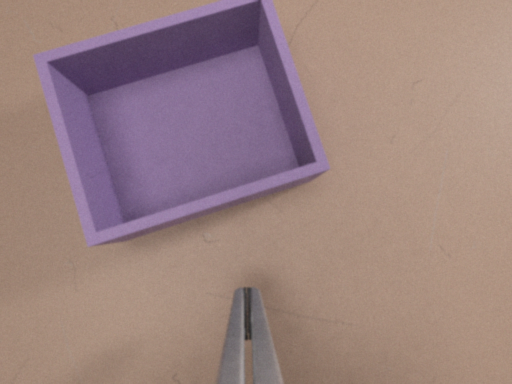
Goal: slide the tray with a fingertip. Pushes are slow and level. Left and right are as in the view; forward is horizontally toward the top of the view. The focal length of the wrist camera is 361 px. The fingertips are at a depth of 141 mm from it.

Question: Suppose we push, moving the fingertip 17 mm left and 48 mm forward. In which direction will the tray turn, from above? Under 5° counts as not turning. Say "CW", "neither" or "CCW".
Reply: neither

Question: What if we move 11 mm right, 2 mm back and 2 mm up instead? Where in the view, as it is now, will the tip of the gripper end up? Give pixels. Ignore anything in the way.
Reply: [276, 297]

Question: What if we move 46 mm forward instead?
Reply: [247, 172]

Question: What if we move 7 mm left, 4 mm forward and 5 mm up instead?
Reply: [229, 281]

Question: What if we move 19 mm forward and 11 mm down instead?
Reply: [246, 239]
